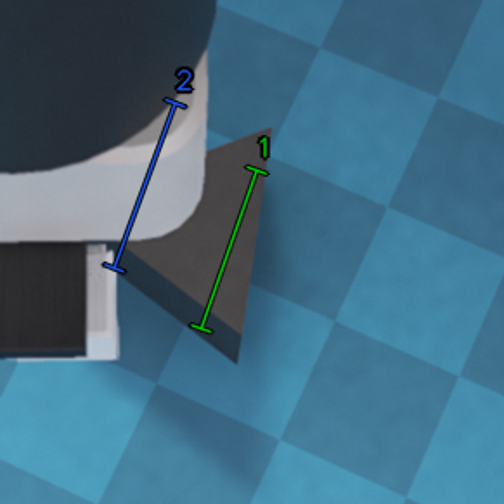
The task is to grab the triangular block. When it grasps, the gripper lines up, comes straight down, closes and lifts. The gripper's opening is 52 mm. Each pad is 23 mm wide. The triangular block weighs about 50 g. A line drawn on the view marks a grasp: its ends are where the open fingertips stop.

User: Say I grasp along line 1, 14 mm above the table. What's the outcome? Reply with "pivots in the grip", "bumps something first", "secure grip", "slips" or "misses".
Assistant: bumps something first
